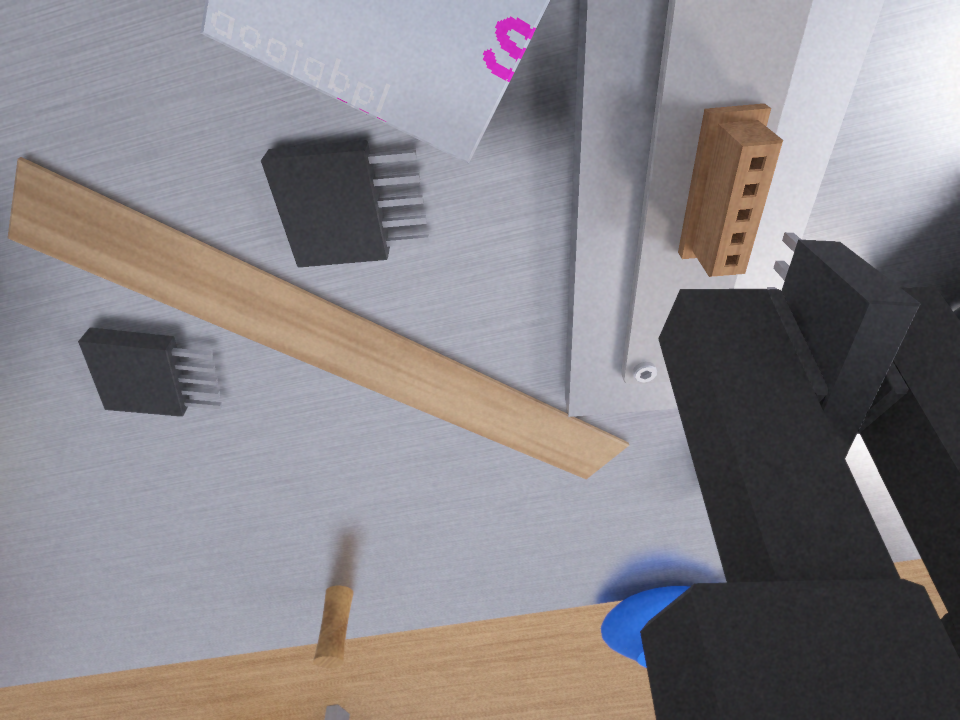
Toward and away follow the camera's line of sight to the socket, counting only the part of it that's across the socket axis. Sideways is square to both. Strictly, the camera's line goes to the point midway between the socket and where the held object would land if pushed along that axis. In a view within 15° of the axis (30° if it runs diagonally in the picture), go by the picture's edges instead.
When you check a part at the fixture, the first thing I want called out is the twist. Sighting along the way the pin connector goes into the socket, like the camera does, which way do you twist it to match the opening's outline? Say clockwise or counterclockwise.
counterclockwise
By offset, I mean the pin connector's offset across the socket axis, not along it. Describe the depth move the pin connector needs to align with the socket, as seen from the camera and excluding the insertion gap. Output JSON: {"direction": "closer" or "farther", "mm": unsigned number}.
{"direction": "closer", "mm": 5}
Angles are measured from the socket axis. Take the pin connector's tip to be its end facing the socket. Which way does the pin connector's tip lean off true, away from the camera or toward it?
Away
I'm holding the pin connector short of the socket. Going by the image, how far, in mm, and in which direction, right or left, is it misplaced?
5 mm, left
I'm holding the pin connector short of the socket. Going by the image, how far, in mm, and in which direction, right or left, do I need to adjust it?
5 mm, right
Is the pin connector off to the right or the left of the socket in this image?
The left
